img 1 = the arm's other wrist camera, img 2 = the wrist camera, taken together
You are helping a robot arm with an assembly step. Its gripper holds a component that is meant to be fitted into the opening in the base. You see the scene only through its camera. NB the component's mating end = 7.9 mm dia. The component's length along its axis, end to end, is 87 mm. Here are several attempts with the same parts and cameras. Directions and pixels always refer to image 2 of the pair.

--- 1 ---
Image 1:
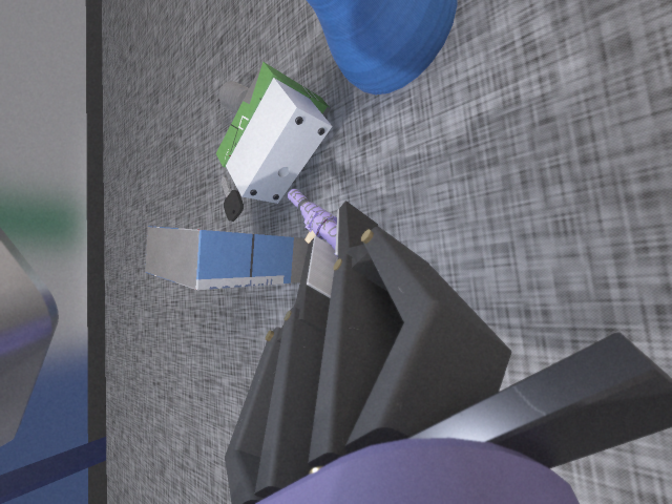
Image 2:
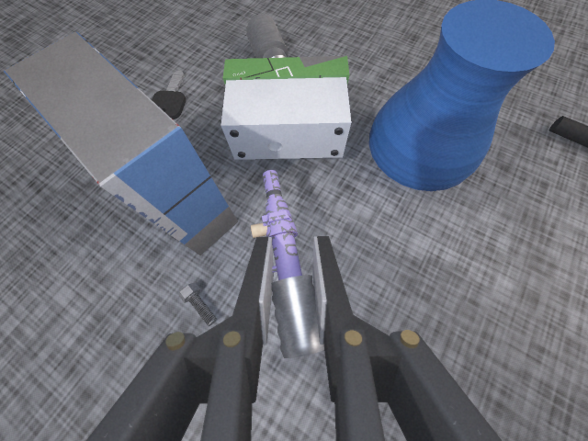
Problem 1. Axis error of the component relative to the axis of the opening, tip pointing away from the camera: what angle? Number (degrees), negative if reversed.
0

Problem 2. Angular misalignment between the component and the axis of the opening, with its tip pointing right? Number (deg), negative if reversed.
-11

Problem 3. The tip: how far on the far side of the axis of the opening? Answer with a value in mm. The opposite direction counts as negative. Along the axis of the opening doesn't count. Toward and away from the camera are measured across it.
-0.9

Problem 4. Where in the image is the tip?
(269, 173)

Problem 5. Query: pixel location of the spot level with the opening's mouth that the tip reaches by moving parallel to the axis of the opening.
(270, 145)

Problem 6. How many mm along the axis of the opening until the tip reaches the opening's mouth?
18.4 mm

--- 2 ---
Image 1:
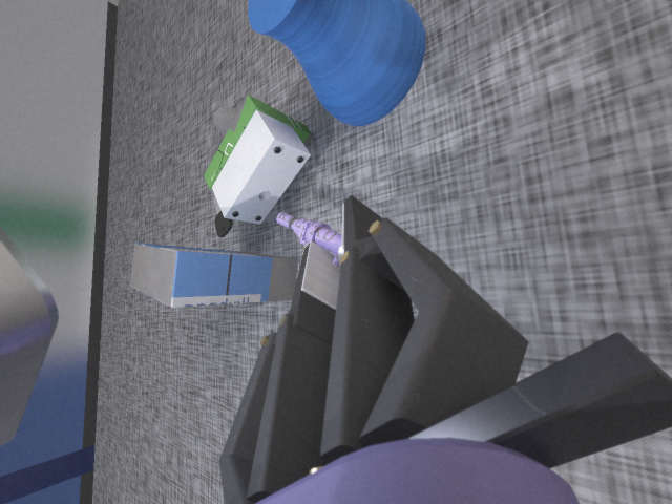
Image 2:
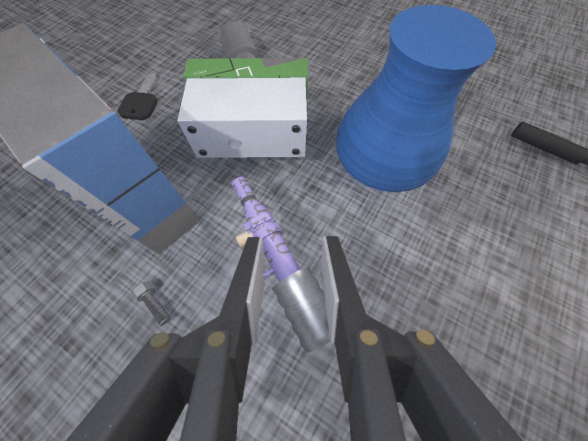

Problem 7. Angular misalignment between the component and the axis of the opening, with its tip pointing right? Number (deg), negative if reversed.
-29

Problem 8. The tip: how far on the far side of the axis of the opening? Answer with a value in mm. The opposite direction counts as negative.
-1.1

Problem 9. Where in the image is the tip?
(238, 181)

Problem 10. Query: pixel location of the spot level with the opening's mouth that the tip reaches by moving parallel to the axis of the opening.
(241, 143)

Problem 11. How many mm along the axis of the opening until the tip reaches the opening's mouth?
24.8 mm

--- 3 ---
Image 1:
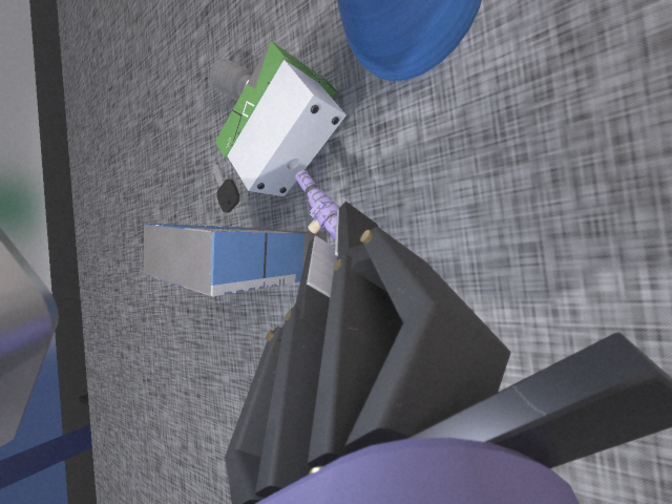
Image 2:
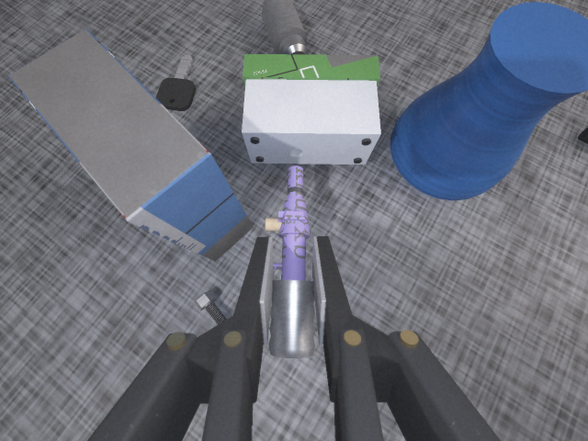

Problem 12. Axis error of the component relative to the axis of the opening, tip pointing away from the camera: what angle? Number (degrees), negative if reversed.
0

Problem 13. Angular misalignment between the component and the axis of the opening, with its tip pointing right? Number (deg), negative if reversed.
0

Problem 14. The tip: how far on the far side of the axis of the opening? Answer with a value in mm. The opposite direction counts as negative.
-0.1

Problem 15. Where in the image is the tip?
(295, 169)

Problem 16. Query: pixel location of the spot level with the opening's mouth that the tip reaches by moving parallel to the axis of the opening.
(296, 152)

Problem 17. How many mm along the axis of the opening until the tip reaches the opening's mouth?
9.6 mm

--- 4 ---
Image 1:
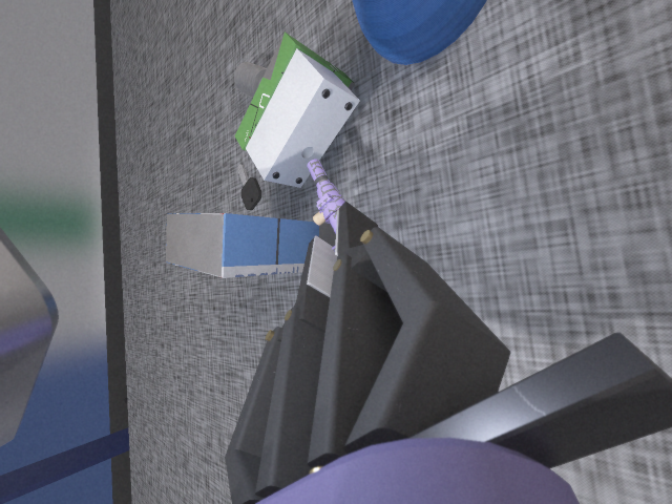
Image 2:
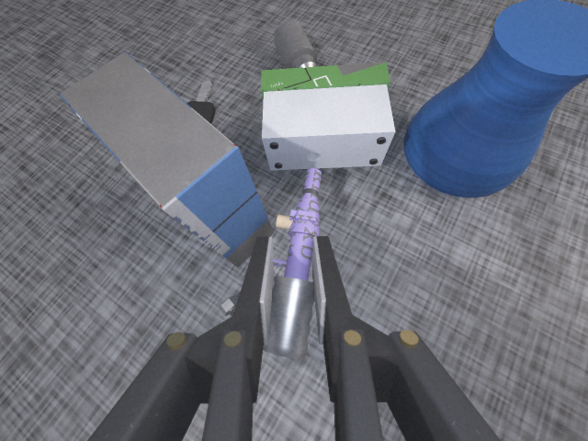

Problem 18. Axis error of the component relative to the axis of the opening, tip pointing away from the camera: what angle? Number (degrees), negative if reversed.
-2

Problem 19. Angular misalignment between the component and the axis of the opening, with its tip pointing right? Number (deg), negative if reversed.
11

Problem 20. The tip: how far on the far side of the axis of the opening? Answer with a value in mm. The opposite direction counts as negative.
-2.9

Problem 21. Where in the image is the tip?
(314, 171)

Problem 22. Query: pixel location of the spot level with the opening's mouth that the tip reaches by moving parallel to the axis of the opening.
(313, 153)

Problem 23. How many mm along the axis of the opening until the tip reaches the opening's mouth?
11.4 mm

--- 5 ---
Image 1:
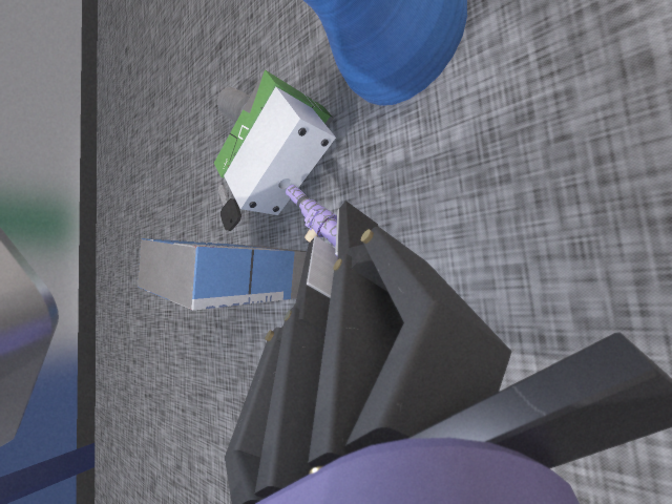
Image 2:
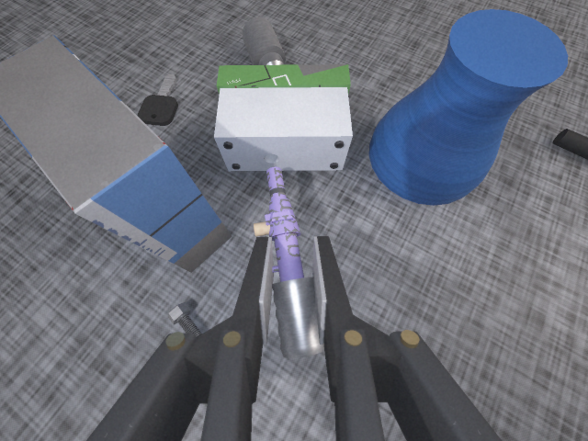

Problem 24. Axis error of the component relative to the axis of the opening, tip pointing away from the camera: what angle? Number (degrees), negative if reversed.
-5

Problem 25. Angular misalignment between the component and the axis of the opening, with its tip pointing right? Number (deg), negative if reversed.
-10

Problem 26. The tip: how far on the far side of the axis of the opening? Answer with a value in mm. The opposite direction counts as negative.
-0.3

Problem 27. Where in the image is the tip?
(273, 170)

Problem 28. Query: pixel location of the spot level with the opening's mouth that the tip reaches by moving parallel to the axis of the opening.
(274, 158)

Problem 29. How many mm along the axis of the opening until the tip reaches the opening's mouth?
7.4 mm

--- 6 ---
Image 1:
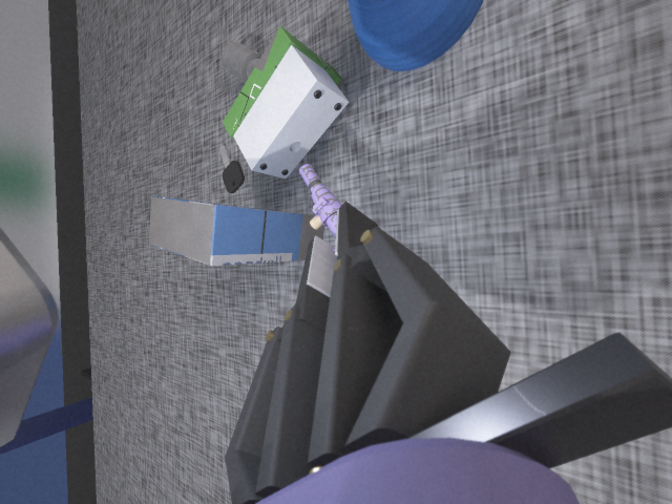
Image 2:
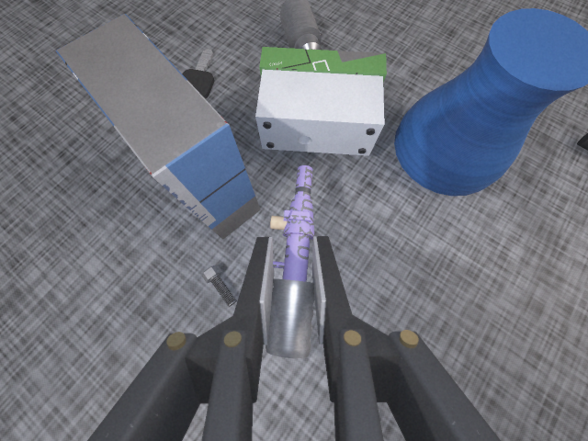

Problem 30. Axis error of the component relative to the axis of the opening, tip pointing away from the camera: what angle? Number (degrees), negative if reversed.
-3

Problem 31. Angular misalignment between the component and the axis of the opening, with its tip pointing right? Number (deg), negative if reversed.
1

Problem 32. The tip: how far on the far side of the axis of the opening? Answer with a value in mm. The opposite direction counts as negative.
-7.5

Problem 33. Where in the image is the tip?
(305, 168)

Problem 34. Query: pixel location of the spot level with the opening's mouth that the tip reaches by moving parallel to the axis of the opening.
(307, 132)

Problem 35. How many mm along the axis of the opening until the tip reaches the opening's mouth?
22.1 mm
